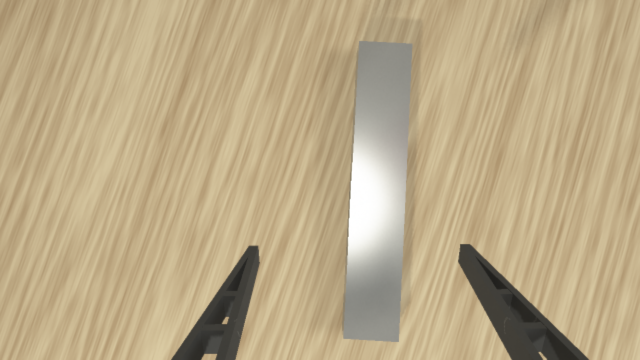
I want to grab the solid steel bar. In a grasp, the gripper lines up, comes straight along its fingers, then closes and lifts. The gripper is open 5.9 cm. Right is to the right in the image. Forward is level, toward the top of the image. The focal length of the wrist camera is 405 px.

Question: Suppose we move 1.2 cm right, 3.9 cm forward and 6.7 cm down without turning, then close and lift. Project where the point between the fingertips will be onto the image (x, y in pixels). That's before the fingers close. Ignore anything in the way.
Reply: [372, 152]

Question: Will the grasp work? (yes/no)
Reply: yes
